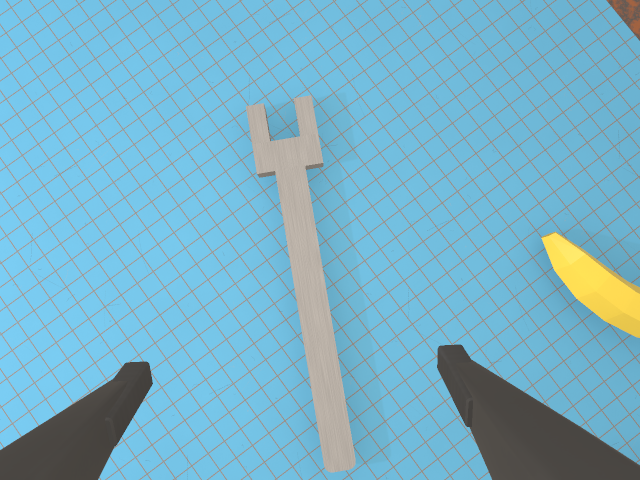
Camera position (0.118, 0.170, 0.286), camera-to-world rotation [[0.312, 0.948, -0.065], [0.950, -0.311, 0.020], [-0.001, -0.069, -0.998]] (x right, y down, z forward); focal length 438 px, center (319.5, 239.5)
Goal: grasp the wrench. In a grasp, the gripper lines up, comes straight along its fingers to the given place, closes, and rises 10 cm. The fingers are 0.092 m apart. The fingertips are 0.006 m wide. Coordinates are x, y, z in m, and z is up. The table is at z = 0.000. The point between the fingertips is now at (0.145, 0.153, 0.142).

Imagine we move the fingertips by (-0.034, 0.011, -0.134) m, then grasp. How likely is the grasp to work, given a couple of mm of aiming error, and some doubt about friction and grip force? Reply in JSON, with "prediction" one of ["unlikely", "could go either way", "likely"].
{"prediction": "could go either way"}

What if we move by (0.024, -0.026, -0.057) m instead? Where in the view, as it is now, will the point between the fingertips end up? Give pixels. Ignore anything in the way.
(263, 408)

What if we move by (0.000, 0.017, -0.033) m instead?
(340, 333)
